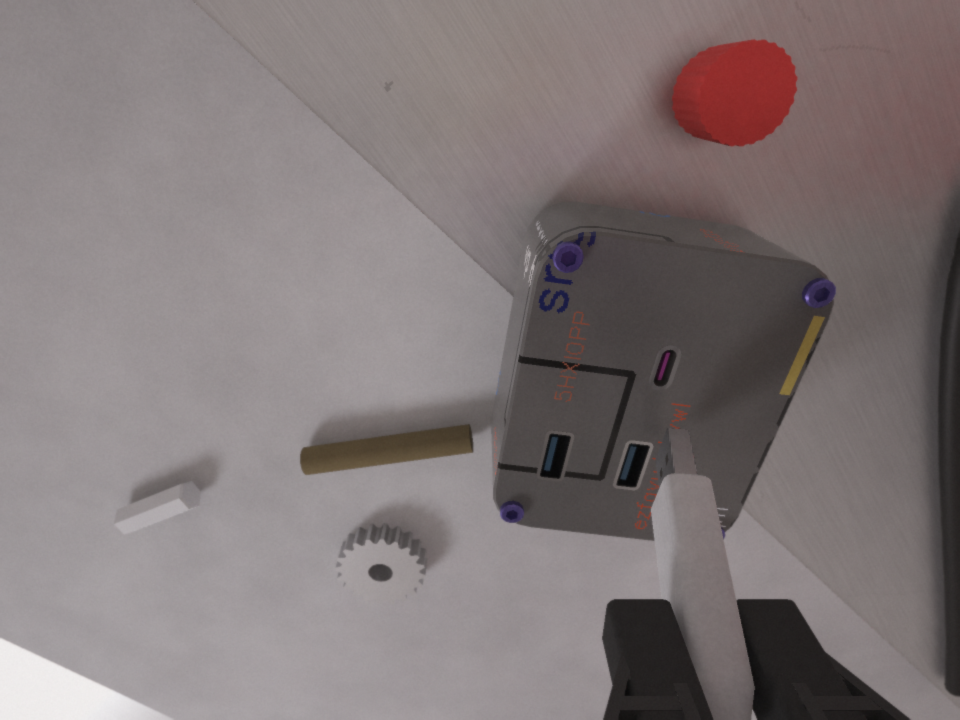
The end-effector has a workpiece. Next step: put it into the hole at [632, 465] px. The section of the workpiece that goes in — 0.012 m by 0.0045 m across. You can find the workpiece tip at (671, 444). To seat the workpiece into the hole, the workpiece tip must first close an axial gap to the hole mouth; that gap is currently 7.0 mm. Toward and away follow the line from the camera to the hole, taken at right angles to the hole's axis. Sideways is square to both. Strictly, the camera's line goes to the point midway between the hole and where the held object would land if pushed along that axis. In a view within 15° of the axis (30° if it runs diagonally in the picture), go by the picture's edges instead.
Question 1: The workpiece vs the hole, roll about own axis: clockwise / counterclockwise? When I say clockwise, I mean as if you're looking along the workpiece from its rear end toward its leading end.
Counterclockwise
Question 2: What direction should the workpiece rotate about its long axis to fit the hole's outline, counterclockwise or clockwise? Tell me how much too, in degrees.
Clockwise, 8.2 degrees
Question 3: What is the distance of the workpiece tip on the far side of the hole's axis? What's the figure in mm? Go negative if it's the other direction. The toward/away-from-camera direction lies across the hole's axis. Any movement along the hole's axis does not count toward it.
-7.4
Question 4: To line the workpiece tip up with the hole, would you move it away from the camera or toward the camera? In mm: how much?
Away, 7.4 mm
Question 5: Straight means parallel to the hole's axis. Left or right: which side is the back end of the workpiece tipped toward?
Left
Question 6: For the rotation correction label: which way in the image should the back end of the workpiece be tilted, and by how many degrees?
Right, 14.2°
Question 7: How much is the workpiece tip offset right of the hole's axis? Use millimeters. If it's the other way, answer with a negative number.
+9.7
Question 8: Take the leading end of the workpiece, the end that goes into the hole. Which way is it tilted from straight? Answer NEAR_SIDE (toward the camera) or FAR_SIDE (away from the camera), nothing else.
NEAR_SIDE
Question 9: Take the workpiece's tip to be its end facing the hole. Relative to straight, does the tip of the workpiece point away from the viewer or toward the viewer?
toward
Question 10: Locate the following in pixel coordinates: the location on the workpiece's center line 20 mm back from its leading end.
(685, 531)
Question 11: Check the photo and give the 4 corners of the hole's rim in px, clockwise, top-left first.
(629, 442), (650, 445), (635, 487), (615, 485)
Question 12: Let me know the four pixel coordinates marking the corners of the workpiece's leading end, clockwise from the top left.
(667, 426), (689, 428), (675, 461), (654, 459)
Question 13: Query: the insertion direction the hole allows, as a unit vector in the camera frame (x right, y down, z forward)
[0.00, -0.45, 0.89]
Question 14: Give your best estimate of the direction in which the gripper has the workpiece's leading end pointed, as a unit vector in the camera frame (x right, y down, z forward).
[0.11, -0.72, 0.69]
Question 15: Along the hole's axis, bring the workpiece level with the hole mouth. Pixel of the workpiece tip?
(661, 426)
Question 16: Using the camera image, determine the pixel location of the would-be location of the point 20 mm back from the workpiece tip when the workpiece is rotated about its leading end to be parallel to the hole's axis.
(705, 508)
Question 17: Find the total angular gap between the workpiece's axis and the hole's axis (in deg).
20.6 degrees
